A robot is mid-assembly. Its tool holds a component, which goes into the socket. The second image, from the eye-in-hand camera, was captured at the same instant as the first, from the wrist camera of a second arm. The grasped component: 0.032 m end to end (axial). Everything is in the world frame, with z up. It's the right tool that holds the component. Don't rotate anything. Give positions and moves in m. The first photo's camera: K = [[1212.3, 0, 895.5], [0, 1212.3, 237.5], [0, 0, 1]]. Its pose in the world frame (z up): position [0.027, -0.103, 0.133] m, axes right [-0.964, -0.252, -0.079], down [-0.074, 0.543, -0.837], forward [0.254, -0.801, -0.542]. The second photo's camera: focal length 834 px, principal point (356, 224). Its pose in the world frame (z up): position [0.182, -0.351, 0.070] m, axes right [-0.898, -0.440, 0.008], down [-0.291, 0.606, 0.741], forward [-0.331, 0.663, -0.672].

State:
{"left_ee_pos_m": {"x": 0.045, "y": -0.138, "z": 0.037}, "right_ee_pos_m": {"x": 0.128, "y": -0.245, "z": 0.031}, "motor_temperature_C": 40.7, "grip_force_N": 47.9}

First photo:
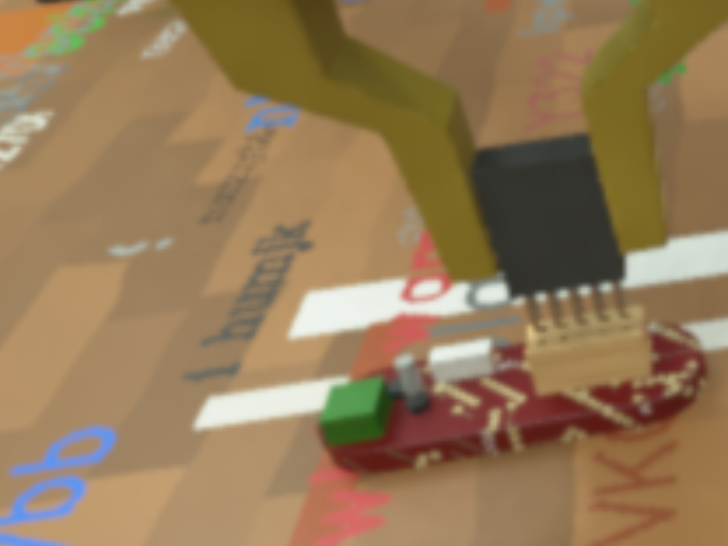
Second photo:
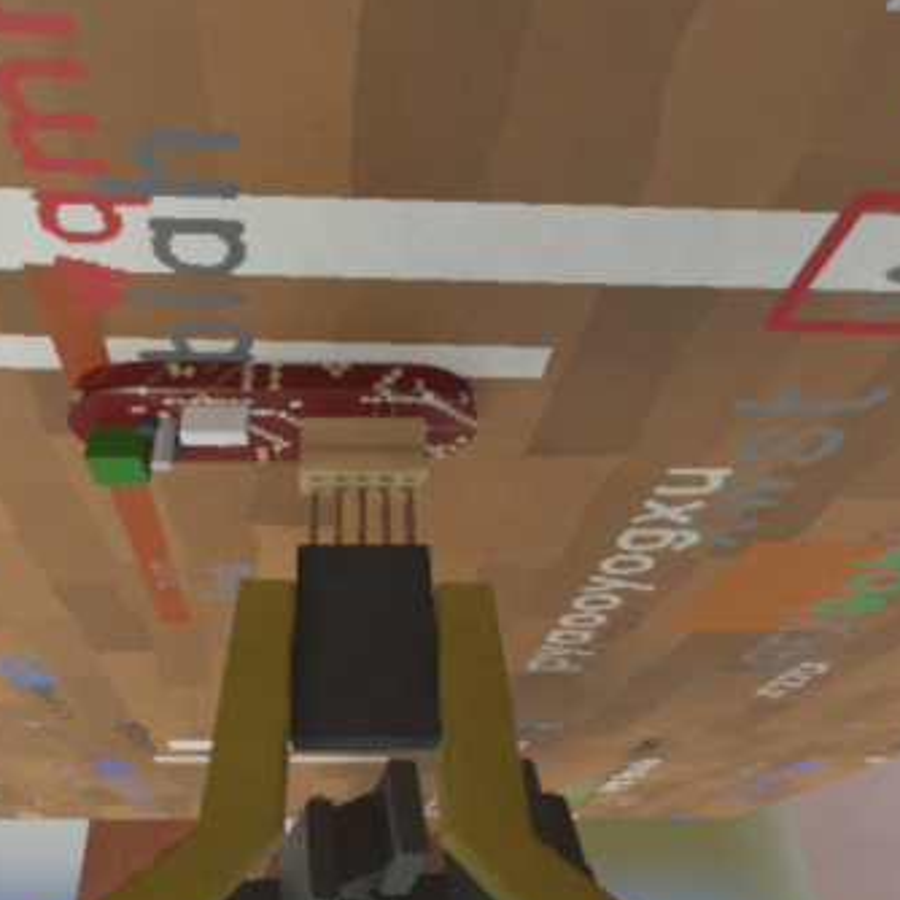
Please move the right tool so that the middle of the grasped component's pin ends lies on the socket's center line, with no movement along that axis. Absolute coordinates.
{"x": 0.128, "y": -0.245, "z": 0.031}
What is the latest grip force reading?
47.9 N
